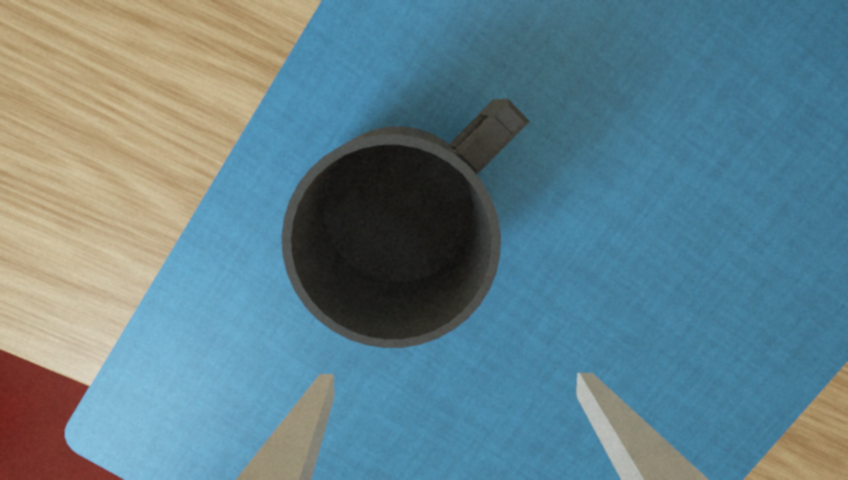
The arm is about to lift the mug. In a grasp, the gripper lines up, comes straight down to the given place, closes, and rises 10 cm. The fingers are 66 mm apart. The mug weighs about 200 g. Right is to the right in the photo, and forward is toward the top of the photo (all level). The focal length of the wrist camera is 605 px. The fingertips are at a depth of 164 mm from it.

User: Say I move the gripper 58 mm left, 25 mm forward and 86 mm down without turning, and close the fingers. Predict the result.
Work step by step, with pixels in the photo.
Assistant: Open fingertips: [215, 228] and [381, 228]
Their height above the table: 58 mm
Way in: clear.
The fingers overlap it by 23 mm from their tips.
Width at the pads: 3 mm
Once gripped, the pads press on it head-on.
Weight: about 200 g
Center of mass: [405, 211], 42 mm horizontally from the middle of where it's gripped
The pads can hold that.
Answer: It's held firmly, and lifts cleanly.
